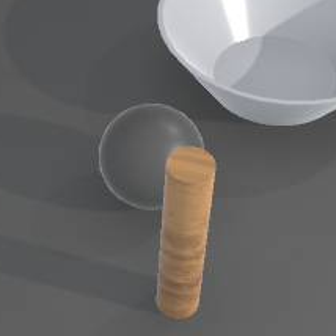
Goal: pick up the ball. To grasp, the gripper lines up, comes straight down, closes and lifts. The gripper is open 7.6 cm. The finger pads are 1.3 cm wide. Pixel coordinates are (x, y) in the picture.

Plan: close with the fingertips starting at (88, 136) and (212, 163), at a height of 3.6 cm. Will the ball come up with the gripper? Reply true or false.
true
